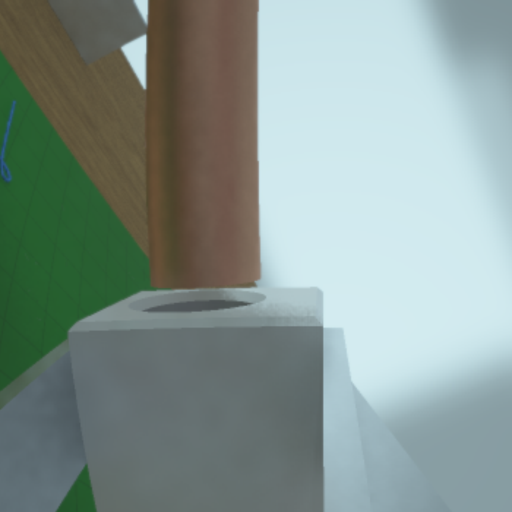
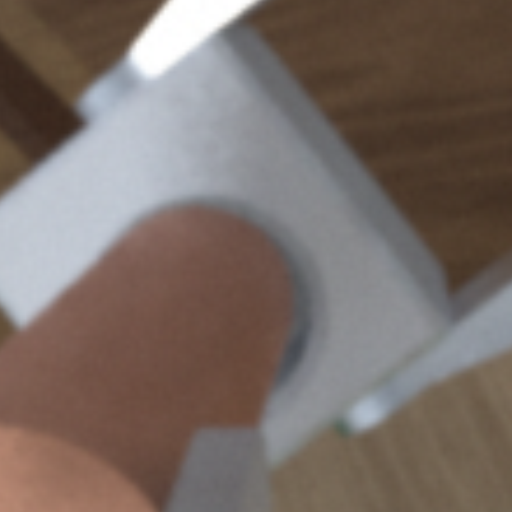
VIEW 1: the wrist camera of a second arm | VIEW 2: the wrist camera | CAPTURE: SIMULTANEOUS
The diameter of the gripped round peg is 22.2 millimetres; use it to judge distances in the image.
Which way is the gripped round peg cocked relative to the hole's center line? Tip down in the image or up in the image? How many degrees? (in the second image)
0.8° up

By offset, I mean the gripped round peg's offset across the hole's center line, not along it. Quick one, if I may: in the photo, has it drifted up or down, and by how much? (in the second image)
Up, 2.4 mm
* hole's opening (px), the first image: (197, 299)
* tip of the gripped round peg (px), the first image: (206, 280)
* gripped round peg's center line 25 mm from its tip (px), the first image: (201, 156)
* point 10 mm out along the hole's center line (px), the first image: (194, 250)
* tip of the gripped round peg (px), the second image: (195, 303)
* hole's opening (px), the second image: (205, 318)
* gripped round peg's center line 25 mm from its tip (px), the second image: (167, 347)
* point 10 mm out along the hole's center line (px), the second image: (195, 333)
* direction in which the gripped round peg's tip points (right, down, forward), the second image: [-0.01, -0.36, 0.93]
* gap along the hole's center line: 3.9 mm
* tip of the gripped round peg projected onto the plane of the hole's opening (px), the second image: (199, 297)
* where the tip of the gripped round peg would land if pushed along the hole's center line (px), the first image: (206, 300)

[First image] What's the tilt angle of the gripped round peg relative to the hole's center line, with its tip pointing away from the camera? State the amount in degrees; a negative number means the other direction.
-0.6
